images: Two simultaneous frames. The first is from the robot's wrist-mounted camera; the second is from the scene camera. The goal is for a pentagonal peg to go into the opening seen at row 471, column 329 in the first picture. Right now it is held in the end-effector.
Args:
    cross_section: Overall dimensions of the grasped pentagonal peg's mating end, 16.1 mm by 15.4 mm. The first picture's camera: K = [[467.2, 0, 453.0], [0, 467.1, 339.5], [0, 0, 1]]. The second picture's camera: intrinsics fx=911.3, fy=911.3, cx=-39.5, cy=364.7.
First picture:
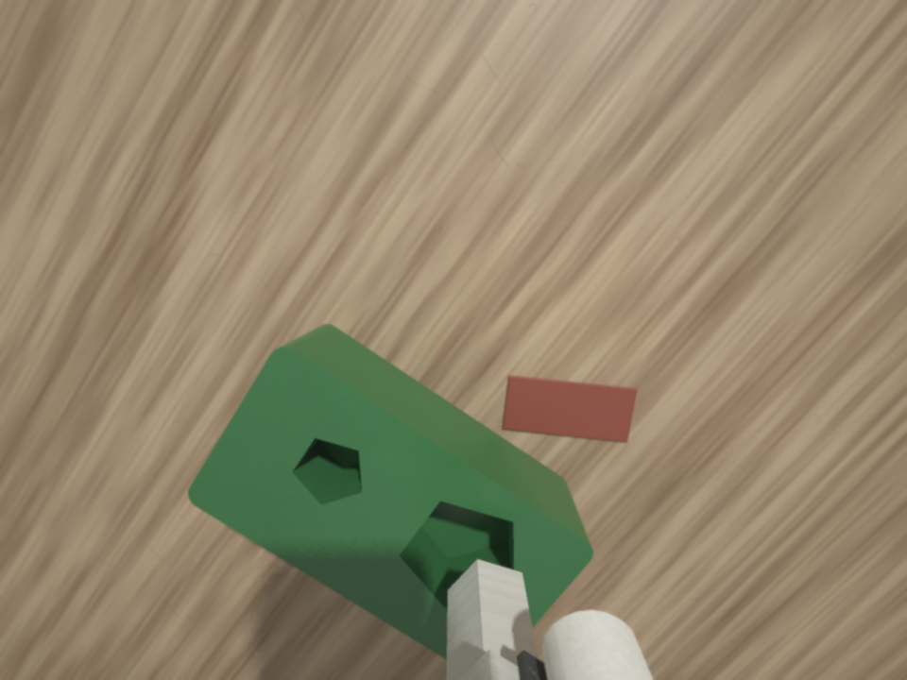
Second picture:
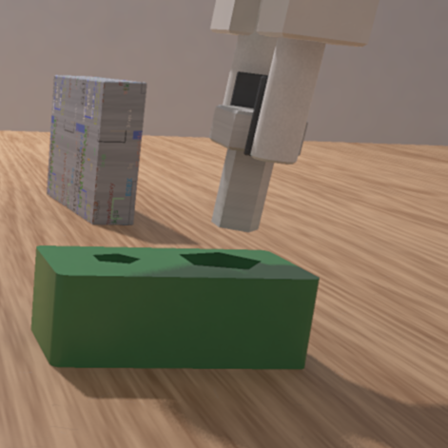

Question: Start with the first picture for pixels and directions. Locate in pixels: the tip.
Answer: [488, 591]

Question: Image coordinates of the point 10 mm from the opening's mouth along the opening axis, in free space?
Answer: [315, 494]

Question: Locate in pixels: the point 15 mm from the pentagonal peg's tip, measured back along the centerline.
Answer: [493, 657]

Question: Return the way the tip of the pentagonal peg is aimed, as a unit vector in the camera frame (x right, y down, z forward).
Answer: [0.00, -0.28, 0.96]

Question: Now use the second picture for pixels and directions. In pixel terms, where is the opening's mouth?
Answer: [116, 258]

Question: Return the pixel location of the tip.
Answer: [234, 226]

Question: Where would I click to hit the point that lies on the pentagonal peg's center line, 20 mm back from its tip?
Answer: [247, 168]

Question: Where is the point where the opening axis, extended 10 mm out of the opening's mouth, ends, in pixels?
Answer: [118, 229]

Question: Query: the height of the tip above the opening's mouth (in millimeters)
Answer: 11.2 mm

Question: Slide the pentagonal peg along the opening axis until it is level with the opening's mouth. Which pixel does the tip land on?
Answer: [230, 258]

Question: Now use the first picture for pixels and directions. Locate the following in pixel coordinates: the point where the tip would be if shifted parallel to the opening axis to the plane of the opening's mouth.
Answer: [486, 556]

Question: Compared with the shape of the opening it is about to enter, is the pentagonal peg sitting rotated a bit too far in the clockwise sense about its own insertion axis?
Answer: Yes

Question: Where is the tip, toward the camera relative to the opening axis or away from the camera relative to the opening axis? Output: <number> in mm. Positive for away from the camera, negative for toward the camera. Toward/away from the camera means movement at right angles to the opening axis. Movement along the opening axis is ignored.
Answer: +11.8

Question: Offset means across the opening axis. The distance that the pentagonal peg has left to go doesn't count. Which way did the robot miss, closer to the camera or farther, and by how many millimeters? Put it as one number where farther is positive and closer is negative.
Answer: +11.8 mm

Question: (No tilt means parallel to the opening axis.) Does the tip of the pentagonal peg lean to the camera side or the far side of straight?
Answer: It leans to the camera side, by 4°.

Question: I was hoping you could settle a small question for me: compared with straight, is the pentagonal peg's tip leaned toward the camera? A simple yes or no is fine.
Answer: Yes

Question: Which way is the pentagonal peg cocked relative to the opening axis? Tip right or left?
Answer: Left

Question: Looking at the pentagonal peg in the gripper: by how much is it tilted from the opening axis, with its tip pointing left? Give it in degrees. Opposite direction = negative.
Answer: +3

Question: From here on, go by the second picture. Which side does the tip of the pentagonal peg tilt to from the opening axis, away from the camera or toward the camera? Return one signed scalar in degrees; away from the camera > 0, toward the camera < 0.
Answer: +1

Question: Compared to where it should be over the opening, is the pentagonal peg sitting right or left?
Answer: right
